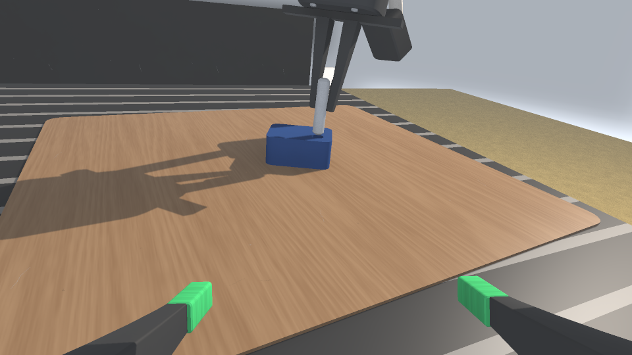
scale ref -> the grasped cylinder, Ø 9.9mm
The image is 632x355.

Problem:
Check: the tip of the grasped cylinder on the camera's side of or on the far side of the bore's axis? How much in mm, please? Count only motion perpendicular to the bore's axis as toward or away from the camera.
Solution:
Hard to tell from this view: somewhere between 2 mm to the camera's side and 10 mm to the far side. A closer look or another angle would help.
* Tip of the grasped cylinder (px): [317, 133]
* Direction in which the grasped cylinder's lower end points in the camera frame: [-0.11, 0.90, 0.42]
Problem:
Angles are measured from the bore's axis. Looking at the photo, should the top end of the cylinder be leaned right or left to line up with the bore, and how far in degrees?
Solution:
Left, 2°
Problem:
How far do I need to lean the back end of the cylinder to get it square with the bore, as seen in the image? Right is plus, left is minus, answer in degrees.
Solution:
-2°
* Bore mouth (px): [317, 136]
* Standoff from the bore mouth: 2 mm
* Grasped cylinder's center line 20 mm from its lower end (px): [320, 111]
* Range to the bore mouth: 31.3 cm
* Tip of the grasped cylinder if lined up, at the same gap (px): [317, 134]
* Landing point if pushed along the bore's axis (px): [317, 136]
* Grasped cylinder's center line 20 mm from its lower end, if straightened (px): [319, 111]
